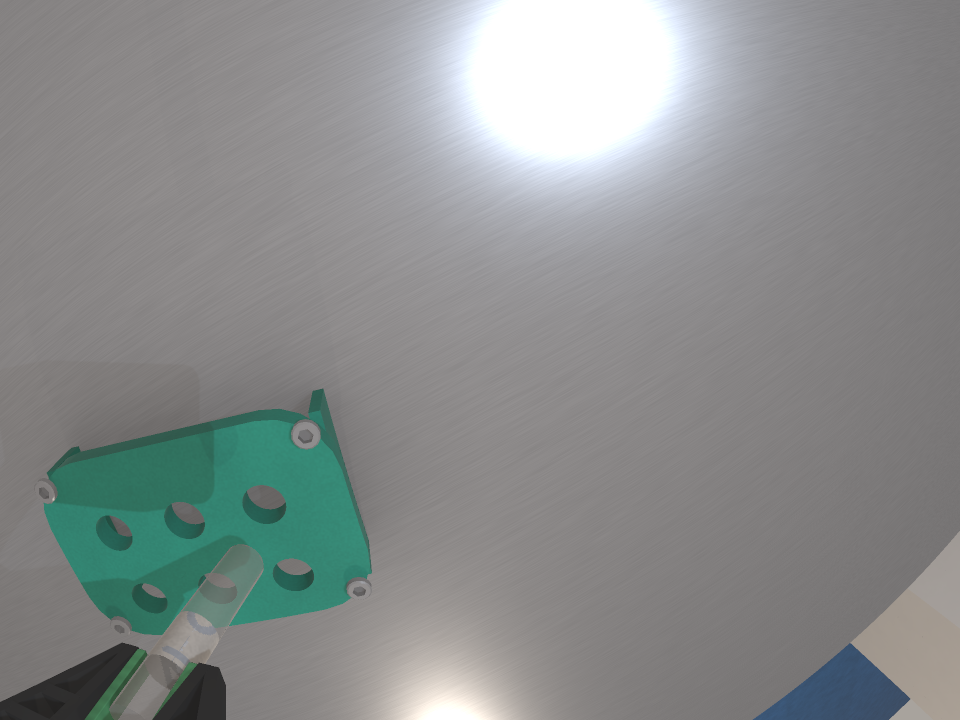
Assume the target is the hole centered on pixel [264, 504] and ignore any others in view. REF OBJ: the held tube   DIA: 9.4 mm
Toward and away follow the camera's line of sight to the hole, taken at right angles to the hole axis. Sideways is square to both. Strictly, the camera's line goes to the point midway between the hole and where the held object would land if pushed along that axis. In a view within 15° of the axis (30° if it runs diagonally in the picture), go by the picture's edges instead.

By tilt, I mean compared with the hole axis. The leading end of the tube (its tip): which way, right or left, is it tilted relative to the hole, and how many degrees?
Right, 15°
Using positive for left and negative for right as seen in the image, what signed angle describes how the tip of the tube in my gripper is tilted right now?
-15°
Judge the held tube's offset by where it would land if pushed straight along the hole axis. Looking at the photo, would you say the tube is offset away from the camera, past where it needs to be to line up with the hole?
Yes
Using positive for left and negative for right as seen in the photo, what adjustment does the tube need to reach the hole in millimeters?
-1.0 mm
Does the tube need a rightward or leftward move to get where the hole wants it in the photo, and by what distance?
Rightward, 1.0 mm
